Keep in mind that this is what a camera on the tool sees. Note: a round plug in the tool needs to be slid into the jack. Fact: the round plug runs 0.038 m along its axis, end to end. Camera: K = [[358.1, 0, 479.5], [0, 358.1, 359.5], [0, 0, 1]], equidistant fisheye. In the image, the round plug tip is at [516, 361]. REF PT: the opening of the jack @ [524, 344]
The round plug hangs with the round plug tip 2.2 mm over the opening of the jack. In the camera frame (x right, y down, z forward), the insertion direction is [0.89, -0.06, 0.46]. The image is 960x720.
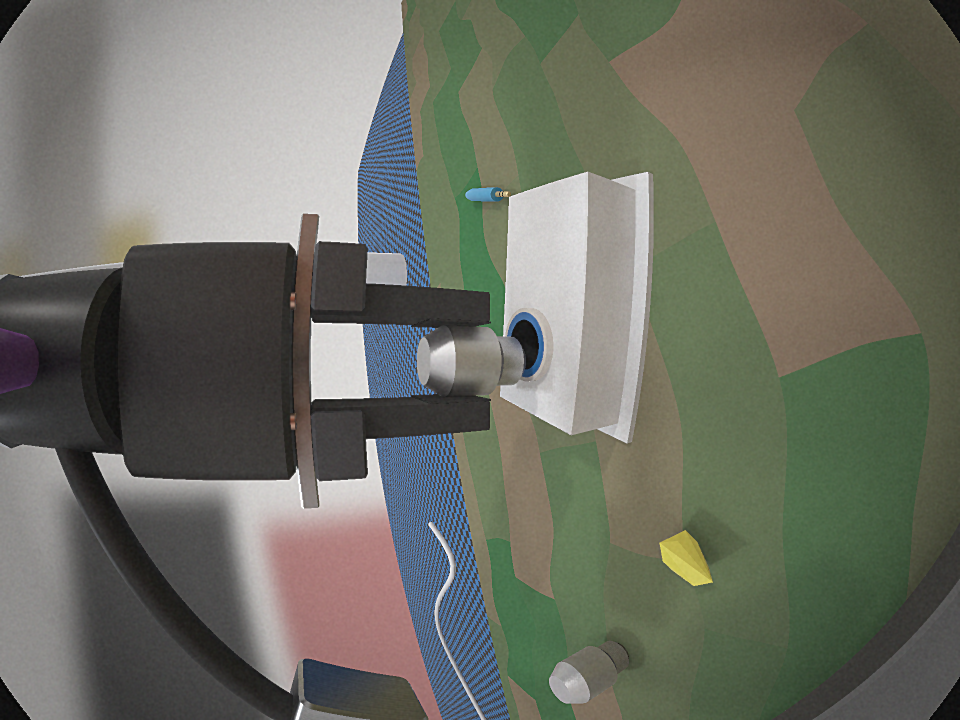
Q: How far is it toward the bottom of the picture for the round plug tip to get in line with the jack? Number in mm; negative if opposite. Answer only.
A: -6.2
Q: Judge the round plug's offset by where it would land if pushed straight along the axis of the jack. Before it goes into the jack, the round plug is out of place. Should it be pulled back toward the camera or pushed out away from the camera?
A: Pulled back
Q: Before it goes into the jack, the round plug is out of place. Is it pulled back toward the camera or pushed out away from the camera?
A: Pushed out
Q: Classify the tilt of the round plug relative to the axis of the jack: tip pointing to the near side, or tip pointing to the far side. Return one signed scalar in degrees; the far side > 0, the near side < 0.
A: -1
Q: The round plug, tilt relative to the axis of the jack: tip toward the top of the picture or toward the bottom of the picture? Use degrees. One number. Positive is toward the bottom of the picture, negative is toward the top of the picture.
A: 3
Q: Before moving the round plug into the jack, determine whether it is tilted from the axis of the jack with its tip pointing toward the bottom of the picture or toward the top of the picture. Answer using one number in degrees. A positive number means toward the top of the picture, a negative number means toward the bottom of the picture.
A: -3
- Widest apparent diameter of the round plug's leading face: 33 px
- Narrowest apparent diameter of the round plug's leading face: 18 px
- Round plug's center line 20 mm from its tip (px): [470, 361]
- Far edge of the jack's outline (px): [510, 345]
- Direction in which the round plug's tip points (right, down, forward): [0.90, 0.00, 0.44]
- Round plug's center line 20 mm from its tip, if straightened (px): [470, 364]
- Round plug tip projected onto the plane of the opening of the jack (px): [521, 360]
